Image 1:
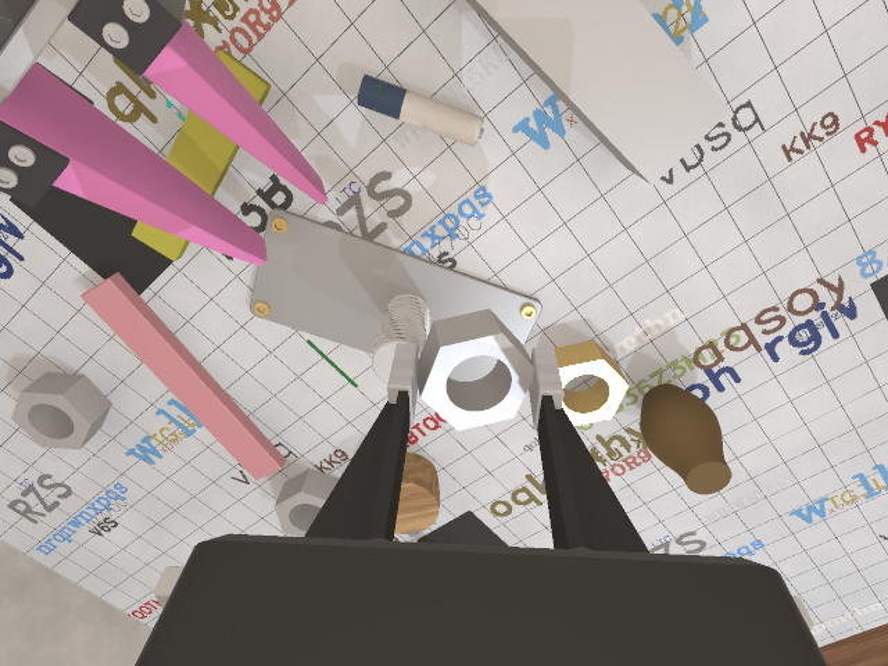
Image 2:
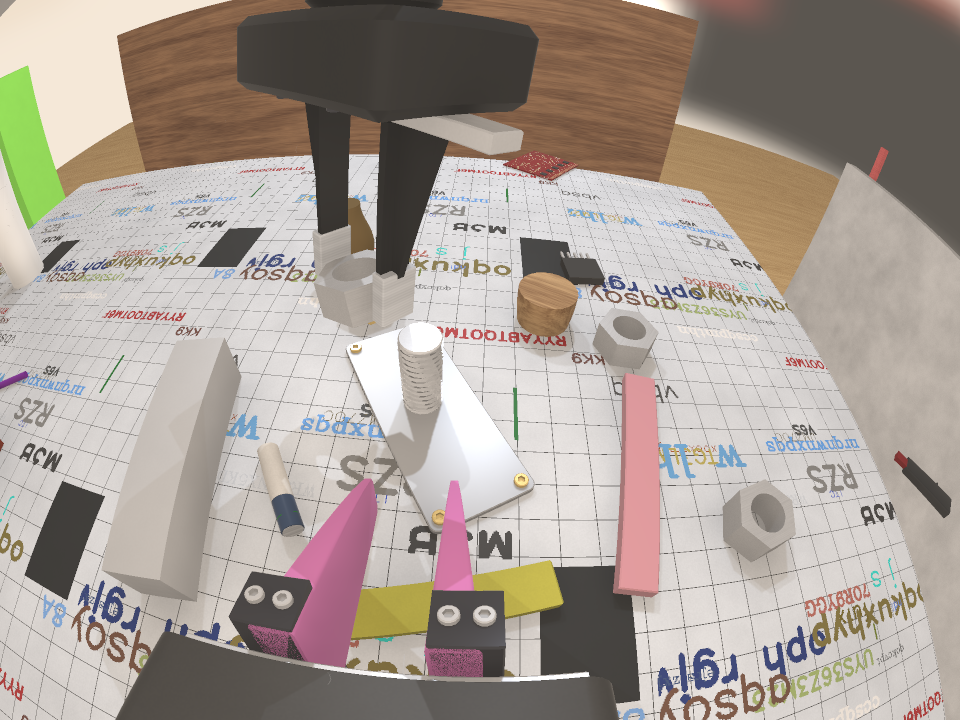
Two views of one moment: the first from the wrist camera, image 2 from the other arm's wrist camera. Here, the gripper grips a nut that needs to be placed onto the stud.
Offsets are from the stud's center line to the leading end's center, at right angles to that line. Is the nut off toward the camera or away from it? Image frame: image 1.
toward
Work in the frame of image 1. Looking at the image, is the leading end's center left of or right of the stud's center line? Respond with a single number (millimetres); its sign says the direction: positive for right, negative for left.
24.2
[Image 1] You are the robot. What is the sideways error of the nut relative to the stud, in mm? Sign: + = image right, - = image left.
+24.2 mm
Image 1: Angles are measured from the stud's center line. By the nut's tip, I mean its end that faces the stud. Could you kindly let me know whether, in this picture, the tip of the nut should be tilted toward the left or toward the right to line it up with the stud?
The tip should be tilted toward the right.
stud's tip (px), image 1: (397, 364)
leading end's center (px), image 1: (468, 356)
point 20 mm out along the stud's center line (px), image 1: (391, 397)
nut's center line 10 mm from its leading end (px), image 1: (474, 372)
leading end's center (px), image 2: (364, 303)
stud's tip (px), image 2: (420, 336)
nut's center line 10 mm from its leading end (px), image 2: (359, 283)
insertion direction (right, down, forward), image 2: [-0.07, 0.69, 0.72]
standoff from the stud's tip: 8.9 mm
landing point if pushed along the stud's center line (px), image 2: (366, 319)
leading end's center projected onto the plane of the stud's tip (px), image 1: (468, 343)
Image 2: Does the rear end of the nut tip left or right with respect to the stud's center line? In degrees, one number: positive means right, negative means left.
-6
